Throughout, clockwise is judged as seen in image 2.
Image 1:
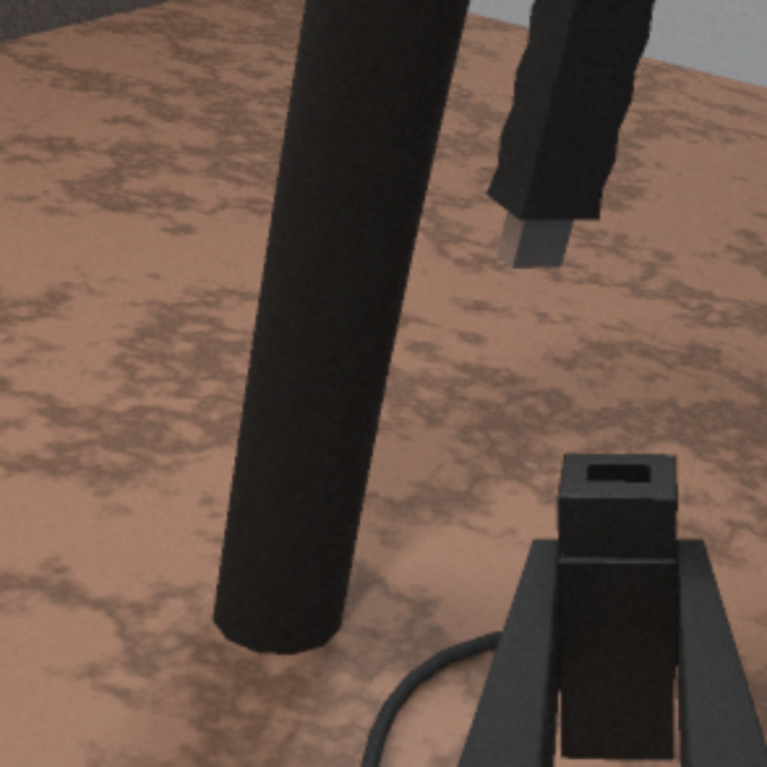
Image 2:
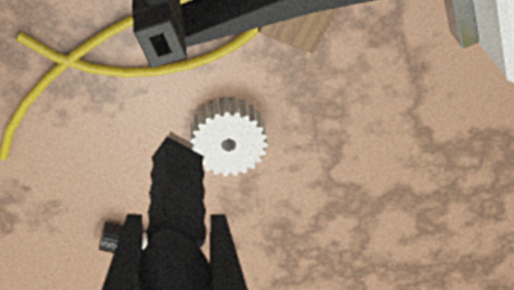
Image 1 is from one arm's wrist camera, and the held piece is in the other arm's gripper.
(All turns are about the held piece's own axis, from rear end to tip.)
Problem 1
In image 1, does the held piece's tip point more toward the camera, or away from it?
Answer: Away
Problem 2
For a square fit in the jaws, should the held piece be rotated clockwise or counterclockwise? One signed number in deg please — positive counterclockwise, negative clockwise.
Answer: 32
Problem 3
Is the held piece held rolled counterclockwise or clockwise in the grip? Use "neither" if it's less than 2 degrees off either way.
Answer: Clockwise
